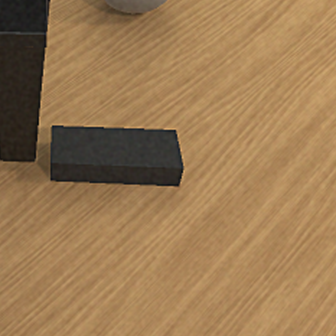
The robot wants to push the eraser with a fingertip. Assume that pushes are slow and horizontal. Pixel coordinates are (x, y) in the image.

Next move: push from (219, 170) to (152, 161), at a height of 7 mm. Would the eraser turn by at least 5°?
No.
